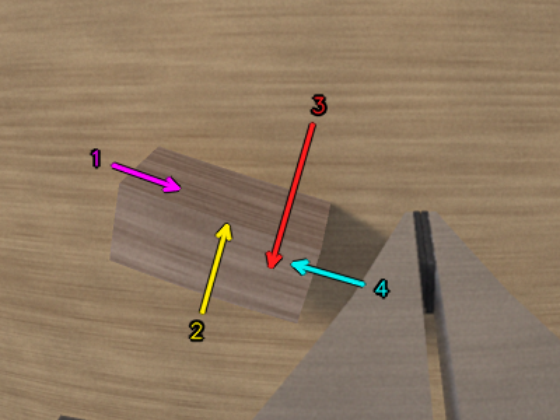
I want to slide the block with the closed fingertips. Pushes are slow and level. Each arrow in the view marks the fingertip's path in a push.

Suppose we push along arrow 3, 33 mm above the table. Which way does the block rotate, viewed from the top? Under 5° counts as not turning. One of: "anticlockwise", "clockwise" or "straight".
clockwise
